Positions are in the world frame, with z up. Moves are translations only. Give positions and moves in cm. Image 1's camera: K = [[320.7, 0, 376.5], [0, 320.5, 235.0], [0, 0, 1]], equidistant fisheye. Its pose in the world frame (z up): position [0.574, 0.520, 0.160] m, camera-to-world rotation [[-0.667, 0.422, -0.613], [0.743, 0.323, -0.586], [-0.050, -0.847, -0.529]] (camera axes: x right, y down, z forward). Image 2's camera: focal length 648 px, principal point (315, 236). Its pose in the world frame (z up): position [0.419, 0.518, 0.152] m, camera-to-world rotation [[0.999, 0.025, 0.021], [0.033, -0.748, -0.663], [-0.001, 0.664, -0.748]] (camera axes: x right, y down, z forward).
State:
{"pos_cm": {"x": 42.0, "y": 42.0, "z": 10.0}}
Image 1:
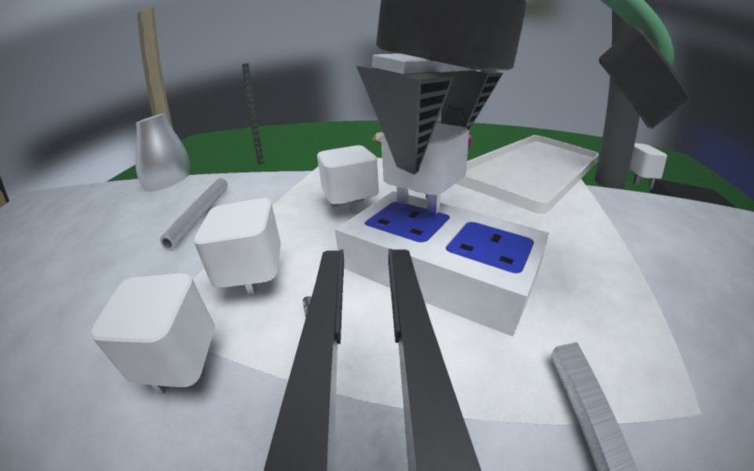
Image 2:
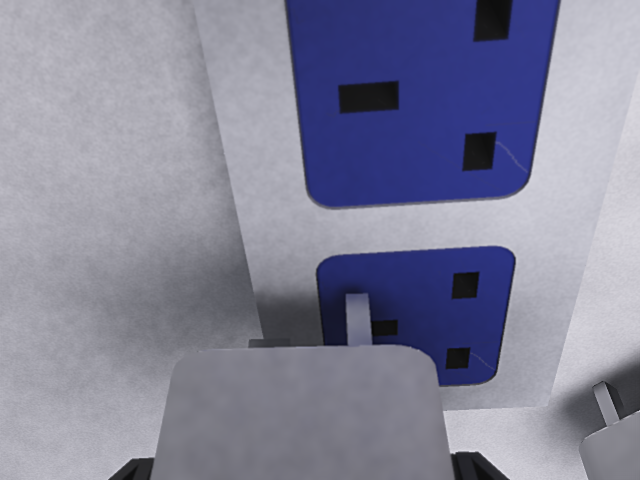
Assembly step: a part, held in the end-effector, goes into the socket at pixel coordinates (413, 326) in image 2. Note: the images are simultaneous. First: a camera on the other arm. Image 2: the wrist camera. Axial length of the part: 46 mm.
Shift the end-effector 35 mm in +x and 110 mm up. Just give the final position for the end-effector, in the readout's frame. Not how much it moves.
{"x": 45.5, "y": 42.0, "z": 21.0}
